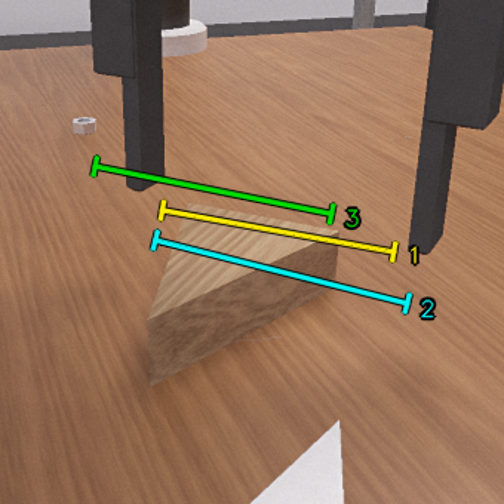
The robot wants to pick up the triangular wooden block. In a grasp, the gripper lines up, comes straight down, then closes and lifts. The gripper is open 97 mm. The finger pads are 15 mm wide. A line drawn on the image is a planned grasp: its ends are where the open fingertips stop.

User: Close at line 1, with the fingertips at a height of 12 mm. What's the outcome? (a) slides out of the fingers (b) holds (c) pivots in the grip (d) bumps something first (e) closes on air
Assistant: e
